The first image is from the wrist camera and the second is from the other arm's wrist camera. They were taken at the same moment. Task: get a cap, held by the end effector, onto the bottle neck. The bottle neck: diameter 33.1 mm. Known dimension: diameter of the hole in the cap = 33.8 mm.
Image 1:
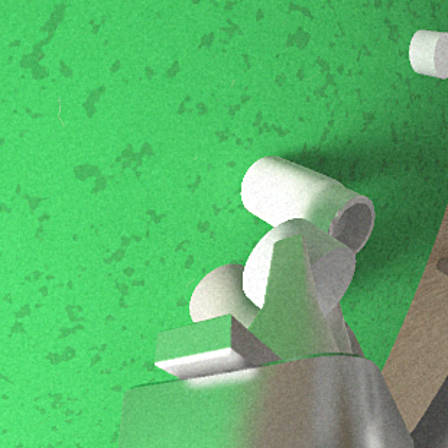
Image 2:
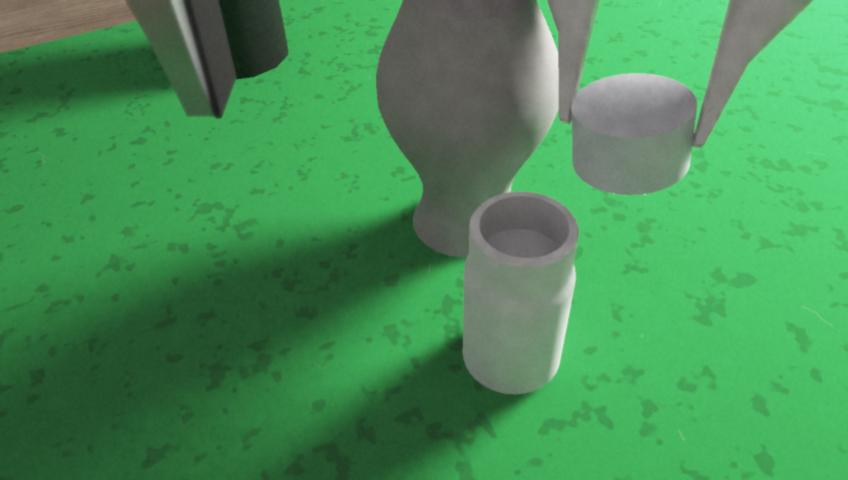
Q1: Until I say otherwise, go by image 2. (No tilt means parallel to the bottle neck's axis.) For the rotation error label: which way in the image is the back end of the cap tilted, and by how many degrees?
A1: Left, 8°

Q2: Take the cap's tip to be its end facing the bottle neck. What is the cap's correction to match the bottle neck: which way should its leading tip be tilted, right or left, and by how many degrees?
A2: Left, 8 degrees

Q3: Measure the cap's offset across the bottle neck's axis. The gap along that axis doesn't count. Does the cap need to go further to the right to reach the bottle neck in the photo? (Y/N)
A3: N

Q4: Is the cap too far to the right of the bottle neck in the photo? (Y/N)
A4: Y

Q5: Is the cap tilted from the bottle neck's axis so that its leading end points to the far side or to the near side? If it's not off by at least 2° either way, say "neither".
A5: neither

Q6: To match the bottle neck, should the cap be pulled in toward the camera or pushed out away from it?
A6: Pulled in

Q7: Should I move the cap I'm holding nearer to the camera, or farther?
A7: I should move it nearer.
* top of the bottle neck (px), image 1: (352, 230)
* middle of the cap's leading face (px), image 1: (280, 261)
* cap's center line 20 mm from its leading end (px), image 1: (318, 290)
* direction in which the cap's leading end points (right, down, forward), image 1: [-0.65, -0.56, 0.51]
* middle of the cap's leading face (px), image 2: (629, 160)
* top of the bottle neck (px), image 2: (523, 225)
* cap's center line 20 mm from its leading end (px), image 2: (632, 107)
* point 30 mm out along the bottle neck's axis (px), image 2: (532, 146)
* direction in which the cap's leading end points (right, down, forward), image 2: [0.16, 0.73, 0.66]
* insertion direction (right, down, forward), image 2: [0.03, 0.71, 0.71]
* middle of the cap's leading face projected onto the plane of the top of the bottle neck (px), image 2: (627, 169)
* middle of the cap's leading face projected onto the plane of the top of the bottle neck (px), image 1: (274, 256)
